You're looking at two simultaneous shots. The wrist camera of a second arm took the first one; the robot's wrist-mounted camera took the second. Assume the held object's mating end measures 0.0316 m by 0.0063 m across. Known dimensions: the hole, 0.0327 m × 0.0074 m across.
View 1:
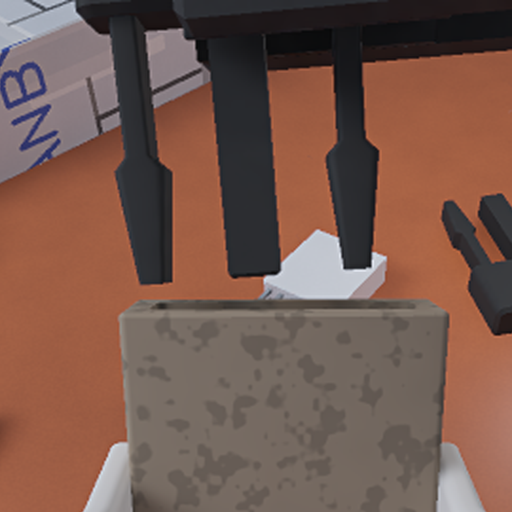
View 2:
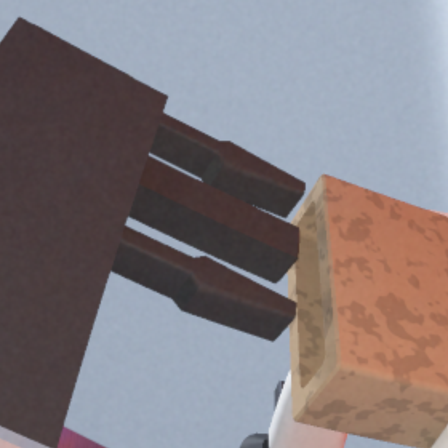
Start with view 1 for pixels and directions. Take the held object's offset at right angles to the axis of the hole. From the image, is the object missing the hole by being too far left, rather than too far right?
Yes
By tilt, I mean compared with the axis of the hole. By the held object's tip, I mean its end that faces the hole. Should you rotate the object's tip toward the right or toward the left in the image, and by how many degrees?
Toward the left, 4°
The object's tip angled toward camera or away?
toward
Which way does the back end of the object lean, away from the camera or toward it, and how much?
Away from the camera, 4 degrees.
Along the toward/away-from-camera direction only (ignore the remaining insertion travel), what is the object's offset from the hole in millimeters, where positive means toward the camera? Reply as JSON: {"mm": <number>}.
{"mm": -1.6}
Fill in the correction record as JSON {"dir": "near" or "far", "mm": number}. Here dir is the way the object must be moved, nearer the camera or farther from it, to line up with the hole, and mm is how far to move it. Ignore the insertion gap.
{"dir": "near", "mm": 1.6}
